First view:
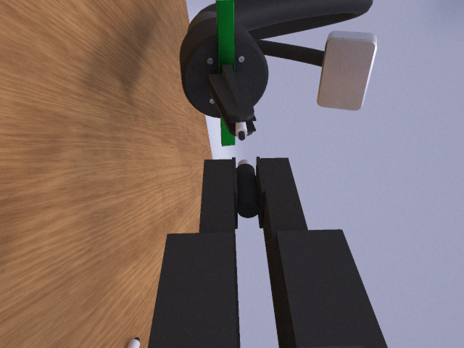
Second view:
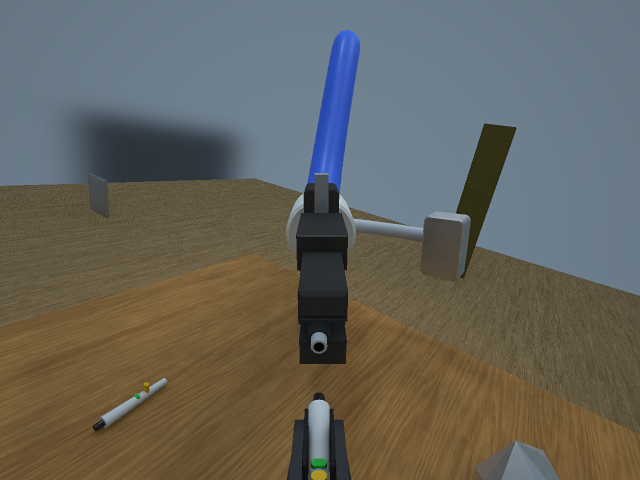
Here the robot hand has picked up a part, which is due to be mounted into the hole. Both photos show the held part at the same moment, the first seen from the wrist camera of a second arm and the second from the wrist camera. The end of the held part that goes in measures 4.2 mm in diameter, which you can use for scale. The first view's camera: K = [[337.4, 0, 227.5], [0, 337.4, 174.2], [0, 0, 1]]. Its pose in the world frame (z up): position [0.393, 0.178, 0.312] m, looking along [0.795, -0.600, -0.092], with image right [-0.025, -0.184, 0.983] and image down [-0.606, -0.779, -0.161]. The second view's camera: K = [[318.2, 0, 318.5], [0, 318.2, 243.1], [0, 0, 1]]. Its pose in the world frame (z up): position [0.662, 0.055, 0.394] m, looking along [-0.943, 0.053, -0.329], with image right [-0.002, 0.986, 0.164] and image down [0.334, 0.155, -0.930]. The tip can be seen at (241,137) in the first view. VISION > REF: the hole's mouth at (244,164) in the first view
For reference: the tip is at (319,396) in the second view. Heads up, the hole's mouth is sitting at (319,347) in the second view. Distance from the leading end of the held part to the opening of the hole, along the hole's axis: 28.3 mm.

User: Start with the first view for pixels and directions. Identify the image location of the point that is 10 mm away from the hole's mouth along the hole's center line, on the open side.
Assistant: (243,154)

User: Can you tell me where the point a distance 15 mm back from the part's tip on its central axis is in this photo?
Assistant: (240,125)

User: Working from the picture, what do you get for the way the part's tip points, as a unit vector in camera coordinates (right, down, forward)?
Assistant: [0.02, 0.61, -0.79]

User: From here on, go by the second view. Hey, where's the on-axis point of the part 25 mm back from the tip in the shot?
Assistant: (319,464)

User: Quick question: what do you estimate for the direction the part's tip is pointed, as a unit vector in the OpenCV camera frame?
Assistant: [0.00, -0.32, 0.95]

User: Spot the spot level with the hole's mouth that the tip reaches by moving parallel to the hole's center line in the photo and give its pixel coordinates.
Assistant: (319,347)

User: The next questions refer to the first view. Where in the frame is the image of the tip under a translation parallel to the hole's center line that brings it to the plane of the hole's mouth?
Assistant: (244,164)
